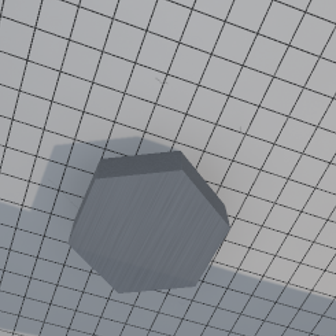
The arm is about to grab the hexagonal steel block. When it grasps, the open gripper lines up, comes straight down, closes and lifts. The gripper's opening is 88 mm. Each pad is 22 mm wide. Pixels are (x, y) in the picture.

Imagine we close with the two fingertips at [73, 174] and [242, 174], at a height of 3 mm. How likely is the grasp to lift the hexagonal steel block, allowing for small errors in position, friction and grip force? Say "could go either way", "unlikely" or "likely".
could go either way
